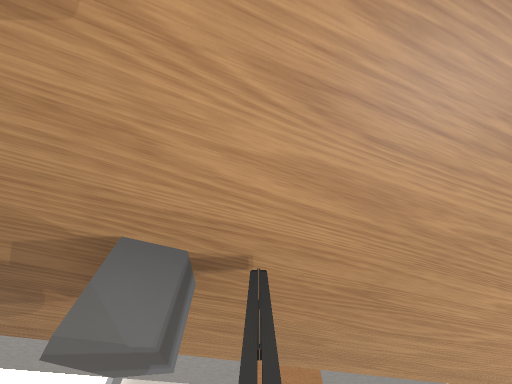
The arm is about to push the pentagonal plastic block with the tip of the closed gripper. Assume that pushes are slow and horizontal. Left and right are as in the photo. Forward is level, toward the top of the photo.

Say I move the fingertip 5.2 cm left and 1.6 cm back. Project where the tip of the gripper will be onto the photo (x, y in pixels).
(172, 290)

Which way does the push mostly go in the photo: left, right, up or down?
left

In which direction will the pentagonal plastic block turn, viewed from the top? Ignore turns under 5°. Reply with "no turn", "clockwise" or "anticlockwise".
clockwise

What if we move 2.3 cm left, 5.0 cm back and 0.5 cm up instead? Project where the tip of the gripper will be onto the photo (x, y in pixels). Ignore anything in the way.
(224, 324)

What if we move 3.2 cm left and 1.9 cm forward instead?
(194, 254)

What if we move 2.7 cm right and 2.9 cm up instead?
(320, 335)
